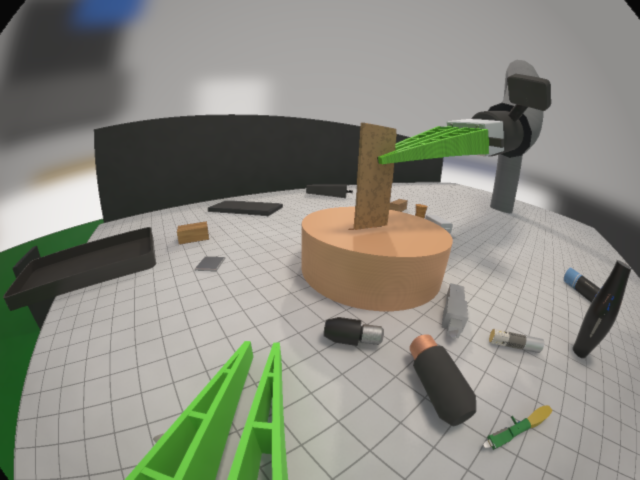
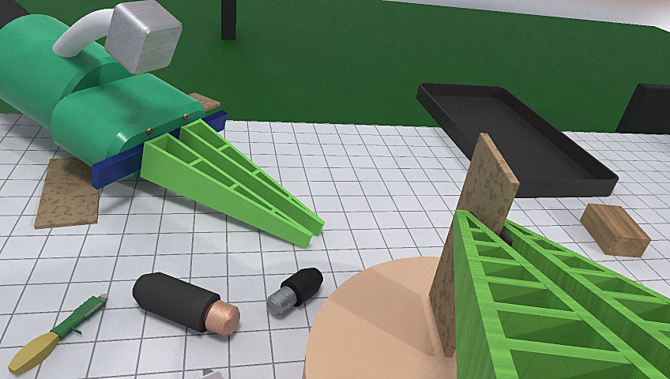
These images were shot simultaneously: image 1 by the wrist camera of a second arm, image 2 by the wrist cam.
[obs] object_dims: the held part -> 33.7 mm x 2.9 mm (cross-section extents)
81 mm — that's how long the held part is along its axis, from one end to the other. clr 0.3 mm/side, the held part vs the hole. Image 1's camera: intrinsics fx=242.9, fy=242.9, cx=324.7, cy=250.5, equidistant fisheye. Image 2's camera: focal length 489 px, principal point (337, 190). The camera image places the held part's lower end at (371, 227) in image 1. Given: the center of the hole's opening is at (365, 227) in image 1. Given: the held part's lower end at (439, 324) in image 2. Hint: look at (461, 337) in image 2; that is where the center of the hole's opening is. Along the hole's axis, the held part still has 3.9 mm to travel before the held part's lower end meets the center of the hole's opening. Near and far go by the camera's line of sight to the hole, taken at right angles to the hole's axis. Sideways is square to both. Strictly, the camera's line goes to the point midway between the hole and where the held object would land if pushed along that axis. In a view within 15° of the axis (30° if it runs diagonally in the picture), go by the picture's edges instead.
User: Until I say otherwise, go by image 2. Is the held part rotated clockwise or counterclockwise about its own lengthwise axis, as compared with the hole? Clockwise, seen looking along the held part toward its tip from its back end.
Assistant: counterclockwise

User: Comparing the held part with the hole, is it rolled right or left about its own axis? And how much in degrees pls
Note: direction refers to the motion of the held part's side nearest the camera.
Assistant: 4° right

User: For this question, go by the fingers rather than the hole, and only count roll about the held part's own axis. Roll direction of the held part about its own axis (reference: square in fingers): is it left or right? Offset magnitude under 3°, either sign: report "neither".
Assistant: right
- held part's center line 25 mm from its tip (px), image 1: (374, 196)
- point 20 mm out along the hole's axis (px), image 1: (367, 204)
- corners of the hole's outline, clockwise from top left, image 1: (347, 228), (380, 225), (382, 226), (349, 230)
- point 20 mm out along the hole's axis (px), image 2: (474, 303)
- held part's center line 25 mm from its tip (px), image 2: (454, 280)
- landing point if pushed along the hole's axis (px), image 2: (437, 330)
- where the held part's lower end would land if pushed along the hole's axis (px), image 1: (370, 231)

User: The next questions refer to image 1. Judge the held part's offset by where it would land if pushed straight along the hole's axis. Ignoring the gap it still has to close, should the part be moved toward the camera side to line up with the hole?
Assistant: No

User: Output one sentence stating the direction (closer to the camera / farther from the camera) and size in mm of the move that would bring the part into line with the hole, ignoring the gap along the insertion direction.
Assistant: Move it 9.2 mm farther from the camera.

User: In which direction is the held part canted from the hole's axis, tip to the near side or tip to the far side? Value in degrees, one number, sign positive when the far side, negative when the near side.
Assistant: 0
